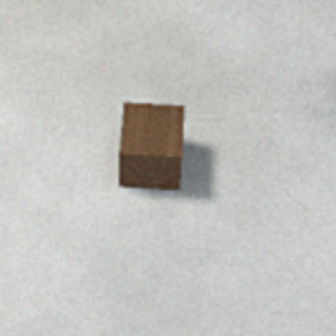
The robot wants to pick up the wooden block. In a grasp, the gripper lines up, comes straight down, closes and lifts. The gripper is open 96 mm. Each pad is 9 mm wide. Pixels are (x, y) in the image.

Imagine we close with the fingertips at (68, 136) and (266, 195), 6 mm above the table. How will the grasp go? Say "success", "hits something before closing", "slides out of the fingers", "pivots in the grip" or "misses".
success
